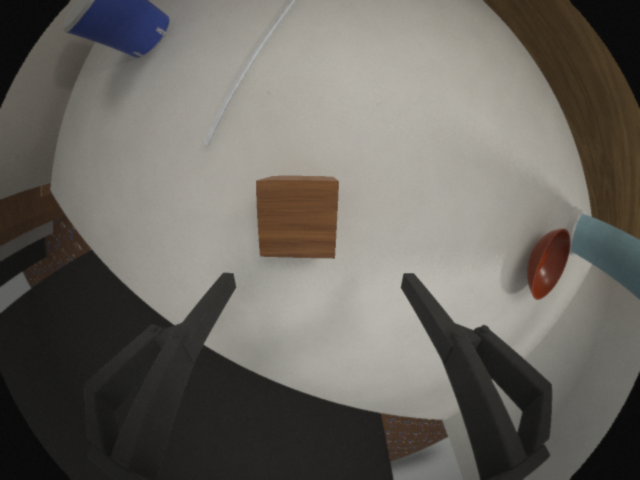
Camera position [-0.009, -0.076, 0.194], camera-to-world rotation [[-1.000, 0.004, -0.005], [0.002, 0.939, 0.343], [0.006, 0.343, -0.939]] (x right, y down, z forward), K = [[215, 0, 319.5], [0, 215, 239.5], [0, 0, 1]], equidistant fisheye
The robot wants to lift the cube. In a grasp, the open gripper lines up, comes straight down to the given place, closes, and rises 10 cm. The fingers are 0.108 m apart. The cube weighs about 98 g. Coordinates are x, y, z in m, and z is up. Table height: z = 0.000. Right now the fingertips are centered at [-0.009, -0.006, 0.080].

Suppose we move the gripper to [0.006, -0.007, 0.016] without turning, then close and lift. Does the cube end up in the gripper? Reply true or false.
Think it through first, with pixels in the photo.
Open fingertips: [244, 244] and [361, 244]
Their height above the table: 0.016 m
Way in: clear.
The fingers overlap it by 0.039 m from their tips.
They meet a corner or a slope.
That's too steep for friction to hold.
Answer: false
